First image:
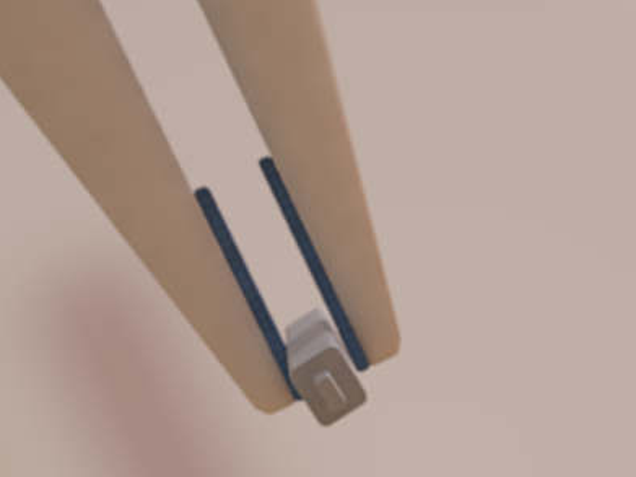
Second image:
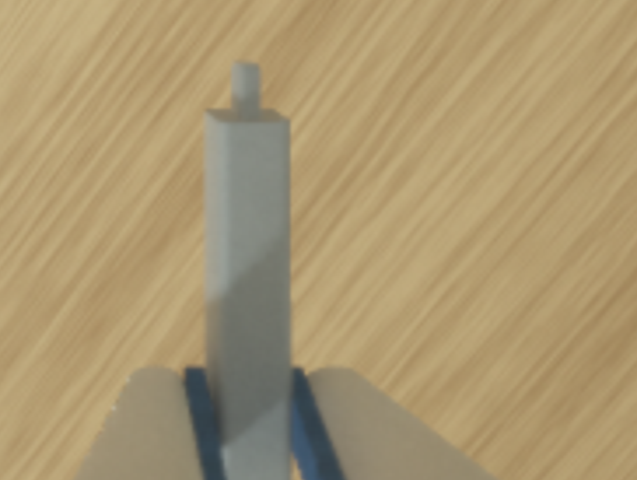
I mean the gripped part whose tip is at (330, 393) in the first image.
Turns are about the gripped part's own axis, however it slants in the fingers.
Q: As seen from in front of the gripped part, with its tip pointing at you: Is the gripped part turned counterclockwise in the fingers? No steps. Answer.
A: yes
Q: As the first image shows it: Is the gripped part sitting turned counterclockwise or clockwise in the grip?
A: counterclockwise
